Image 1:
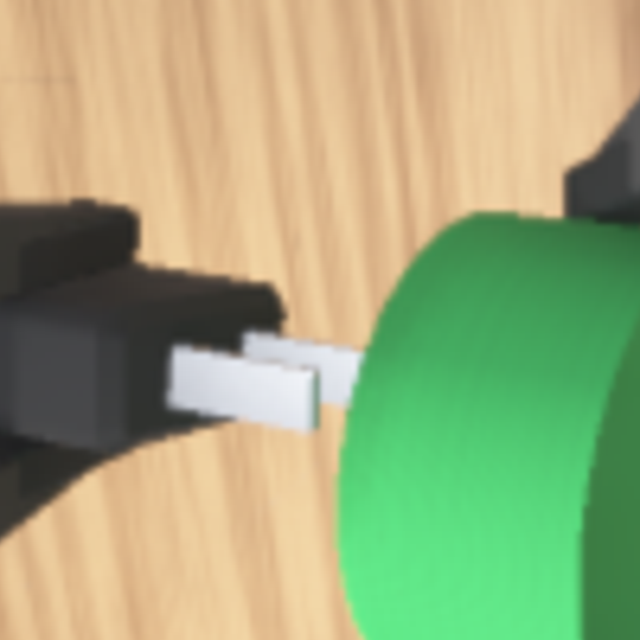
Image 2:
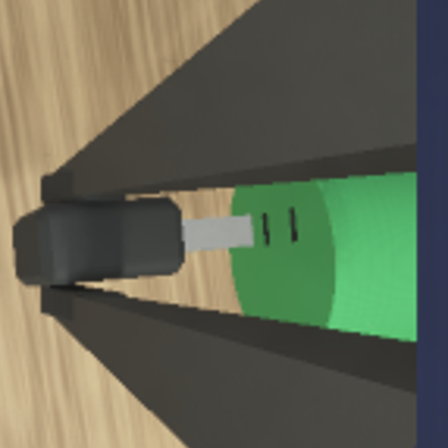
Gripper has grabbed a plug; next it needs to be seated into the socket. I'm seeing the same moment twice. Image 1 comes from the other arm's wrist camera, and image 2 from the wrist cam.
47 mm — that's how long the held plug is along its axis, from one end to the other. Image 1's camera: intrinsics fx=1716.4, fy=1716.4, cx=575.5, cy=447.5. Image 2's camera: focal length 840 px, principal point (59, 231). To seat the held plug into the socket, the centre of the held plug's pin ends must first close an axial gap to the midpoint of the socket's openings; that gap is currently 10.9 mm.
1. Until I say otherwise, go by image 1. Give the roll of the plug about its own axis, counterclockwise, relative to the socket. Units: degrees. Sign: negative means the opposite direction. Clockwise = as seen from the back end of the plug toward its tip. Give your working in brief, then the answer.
Across its tip, its midline runs from (351, 421) to (353, 362)
Matched to the socket, that would run from (351, 421) to (353, 362)
So it's rolled about 0°
Answer: 0
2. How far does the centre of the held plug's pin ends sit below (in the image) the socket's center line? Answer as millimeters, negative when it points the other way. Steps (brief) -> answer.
Tip at (352, 392), socket at (454, 399)
Gap along the axis ≈ 10.9 mm
Pushed straight in, it lands at (442, 408)
Its miss has a component of 10.6 px down in the image
Scale that way ≈ 9.77 px/mm
Offset = 10.6 / 9.77 = 1.1 mm
Answer: 1.1
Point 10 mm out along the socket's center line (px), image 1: (372, 385)
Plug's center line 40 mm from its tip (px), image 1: (55, 338)
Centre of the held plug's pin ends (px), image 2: (238, 232)
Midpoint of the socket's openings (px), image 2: (279, 227)
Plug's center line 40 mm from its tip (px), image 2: (58, 246)
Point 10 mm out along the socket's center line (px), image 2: (237, 230)
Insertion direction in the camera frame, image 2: [0.97, -0.07, 0.23]
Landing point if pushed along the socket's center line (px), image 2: (284, 228)
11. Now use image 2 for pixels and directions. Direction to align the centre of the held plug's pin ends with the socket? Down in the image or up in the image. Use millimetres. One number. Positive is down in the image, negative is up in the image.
-0.4
